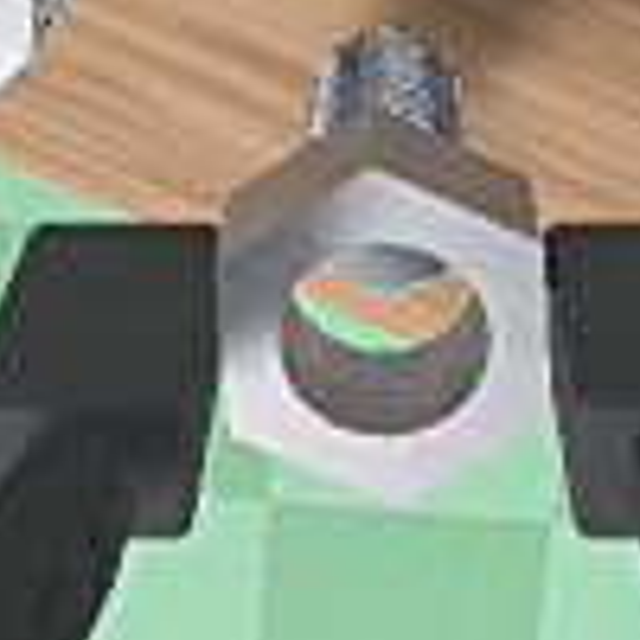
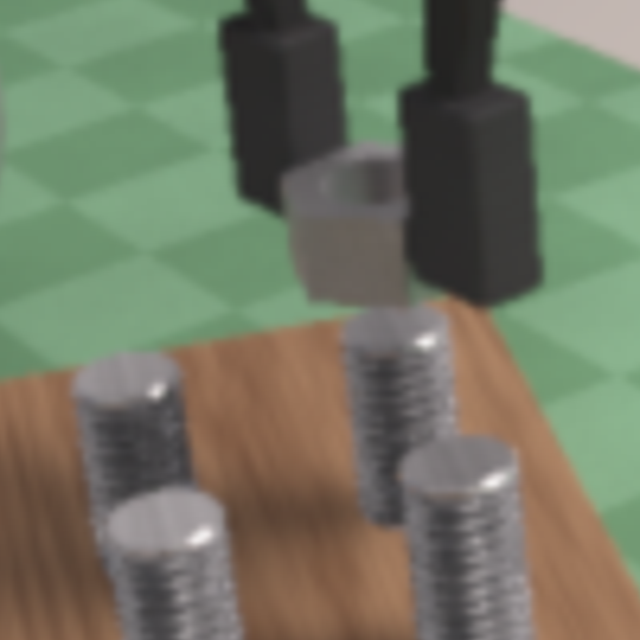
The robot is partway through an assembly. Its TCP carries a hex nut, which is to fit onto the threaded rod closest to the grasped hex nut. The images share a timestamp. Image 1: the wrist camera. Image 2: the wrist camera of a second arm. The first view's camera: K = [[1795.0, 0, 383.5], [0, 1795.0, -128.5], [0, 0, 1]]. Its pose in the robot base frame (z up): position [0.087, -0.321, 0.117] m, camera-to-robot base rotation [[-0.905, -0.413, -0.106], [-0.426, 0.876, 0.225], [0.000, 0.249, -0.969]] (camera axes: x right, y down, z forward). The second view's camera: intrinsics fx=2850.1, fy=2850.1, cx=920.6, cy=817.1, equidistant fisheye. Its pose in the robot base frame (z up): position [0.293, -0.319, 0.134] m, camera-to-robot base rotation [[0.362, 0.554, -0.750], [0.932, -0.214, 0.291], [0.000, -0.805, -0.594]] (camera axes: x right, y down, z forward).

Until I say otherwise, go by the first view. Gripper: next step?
It's lined up and straight, so push it straight on.
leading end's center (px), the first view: [384, 261]
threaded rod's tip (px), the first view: [386, 217]
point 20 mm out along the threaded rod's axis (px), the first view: [386, 406]
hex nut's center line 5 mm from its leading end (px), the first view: [384, 307]
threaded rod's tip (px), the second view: [394, 324]
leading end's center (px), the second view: [388, 268]
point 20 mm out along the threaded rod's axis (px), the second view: [374, 116]
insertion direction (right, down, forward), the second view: [0.00, 0.80, 0.59]
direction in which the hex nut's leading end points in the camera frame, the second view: [0.00, 0.81, 0.59]
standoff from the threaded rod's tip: 5.6 mm
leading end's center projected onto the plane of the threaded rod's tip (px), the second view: [394, 325]
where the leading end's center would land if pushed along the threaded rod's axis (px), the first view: [384, 216]
